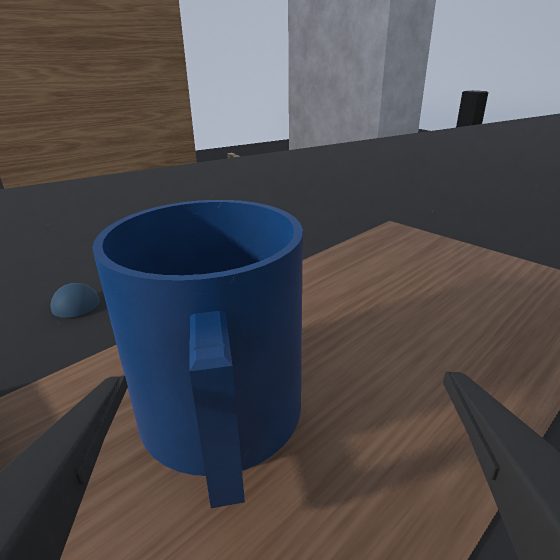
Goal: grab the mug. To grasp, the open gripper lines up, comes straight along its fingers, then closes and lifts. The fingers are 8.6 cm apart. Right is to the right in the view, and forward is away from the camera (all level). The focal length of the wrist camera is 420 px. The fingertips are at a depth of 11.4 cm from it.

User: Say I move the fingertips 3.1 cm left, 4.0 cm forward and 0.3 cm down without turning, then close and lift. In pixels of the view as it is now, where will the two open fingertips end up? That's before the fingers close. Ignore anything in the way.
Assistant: (77, 311) and (317, 307)

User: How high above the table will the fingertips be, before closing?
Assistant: 7.9 cm

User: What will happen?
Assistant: It's held firmly, and lifts cleanly.

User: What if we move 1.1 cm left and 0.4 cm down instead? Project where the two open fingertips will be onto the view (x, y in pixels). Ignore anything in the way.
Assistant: (89, 391) and (399, 388)

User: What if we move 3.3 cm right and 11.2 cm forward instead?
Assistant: (263, 226) and (433, 224)

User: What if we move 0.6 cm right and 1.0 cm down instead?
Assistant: (155, 407) and (460, 403)
